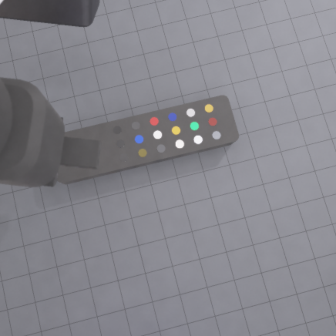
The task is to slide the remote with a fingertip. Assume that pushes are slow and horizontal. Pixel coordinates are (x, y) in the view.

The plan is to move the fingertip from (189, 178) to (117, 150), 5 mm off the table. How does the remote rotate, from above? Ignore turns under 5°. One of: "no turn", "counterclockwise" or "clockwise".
clockwise
